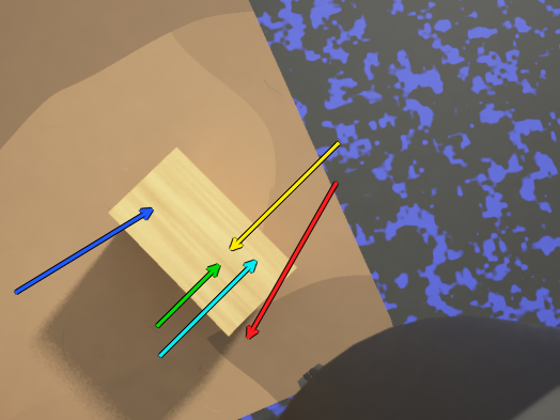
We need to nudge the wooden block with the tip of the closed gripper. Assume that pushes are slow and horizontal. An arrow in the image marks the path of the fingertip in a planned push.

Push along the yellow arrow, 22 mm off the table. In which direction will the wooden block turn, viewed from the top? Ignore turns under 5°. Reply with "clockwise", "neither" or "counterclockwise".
clockwise
